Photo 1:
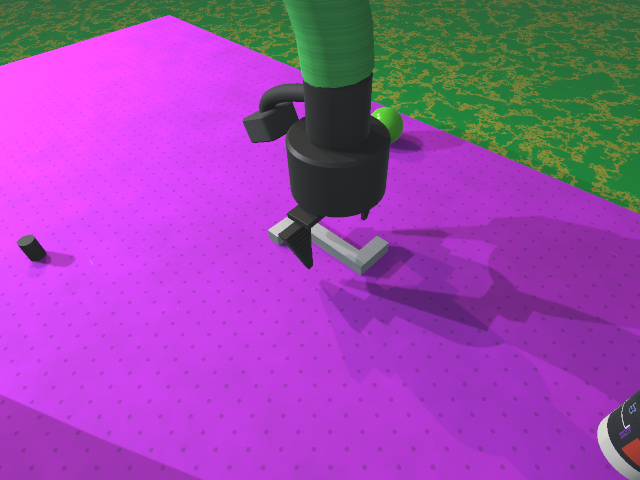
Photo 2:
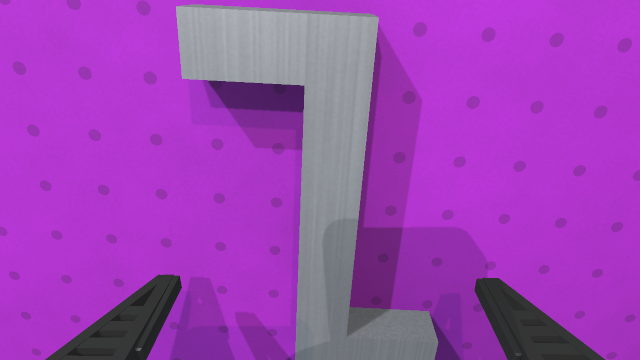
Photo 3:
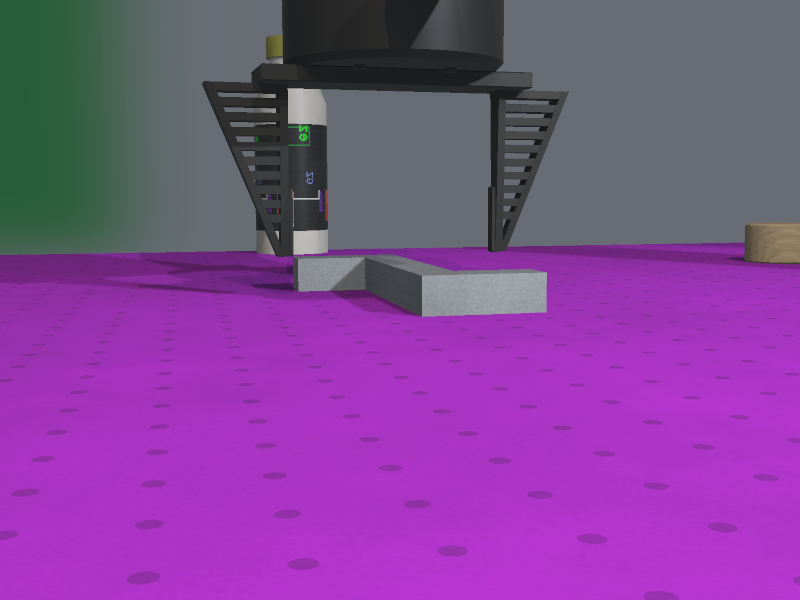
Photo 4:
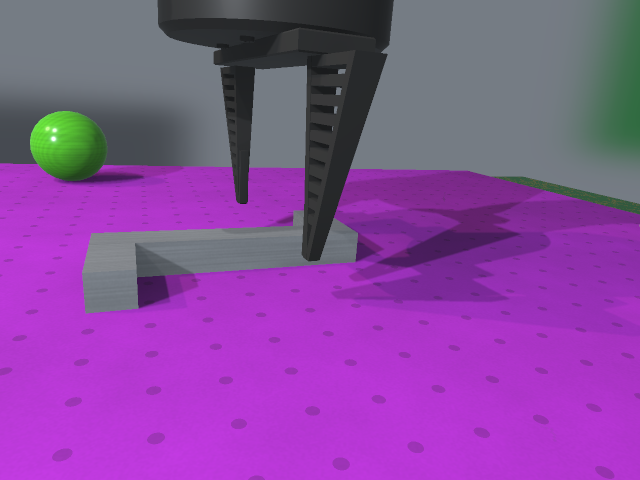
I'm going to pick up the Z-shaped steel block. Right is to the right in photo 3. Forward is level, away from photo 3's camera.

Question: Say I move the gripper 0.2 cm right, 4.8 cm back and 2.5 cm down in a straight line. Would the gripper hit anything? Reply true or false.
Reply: true
